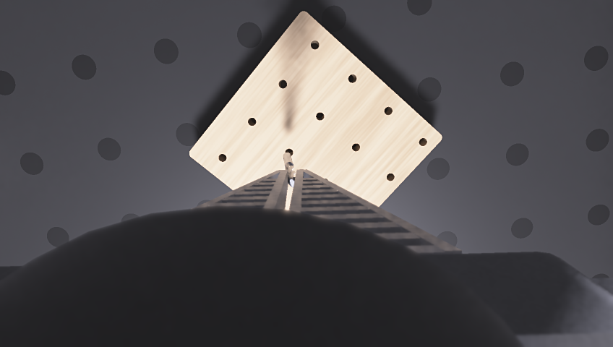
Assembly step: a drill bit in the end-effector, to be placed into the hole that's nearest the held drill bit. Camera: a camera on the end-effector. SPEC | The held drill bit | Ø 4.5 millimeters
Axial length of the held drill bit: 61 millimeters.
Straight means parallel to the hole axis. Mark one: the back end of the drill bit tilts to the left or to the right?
right
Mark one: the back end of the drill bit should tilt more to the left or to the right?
left
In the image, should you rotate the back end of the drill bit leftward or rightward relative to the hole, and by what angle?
Leftward, 5.3°
